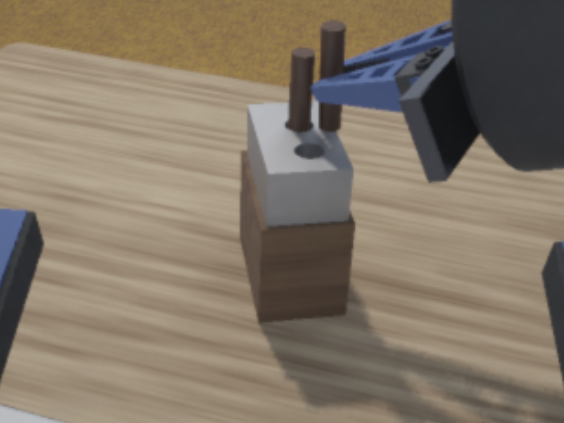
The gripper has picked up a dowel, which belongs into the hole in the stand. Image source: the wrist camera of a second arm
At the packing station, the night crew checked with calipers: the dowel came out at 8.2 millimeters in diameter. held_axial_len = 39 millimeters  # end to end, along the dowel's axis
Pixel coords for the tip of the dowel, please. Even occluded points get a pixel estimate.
(329, 125)

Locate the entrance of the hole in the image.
(309, 151)

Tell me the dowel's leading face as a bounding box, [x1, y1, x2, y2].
[318, 119, 341, 132]

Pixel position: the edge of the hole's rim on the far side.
(309, 143)

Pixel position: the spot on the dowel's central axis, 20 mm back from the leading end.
(331, 76)

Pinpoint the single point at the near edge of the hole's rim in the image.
(308, 159)

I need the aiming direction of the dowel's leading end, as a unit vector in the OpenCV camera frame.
[0.00, 0.83, 0.55]

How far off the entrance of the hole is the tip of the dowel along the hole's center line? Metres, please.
0.0011 m

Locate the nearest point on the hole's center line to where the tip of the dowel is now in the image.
(309, 148)

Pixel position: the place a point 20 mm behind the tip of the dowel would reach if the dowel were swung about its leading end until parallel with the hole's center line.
(333, 74)

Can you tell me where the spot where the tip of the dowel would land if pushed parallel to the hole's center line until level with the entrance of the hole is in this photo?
(329, 128)

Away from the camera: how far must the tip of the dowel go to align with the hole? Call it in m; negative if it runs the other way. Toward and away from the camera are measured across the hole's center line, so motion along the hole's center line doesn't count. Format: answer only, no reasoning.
-0.0167

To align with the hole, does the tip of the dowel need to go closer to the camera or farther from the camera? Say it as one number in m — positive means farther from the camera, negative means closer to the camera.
-0.0167

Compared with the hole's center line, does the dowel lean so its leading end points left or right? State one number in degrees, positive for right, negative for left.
2
